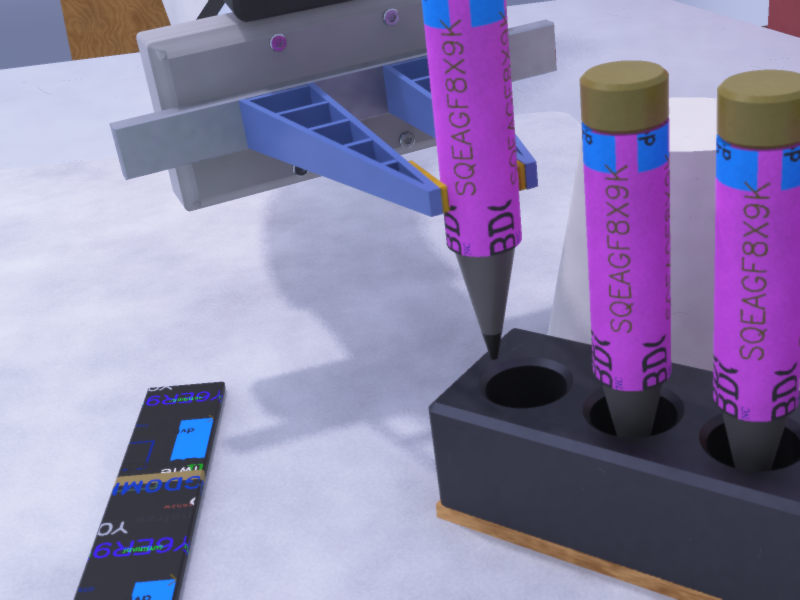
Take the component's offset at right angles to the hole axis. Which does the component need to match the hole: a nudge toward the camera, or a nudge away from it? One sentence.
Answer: It needs a nudge toward the camera.
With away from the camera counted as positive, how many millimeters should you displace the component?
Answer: -1.4 mm
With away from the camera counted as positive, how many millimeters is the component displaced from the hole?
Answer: 1.4 mm
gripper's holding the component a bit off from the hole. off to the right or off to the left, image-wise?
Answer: to the left
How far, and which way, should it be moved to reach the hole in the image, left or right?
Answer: 7.1 mm right
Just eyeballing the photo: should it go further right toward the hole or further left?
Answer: It should go further right.
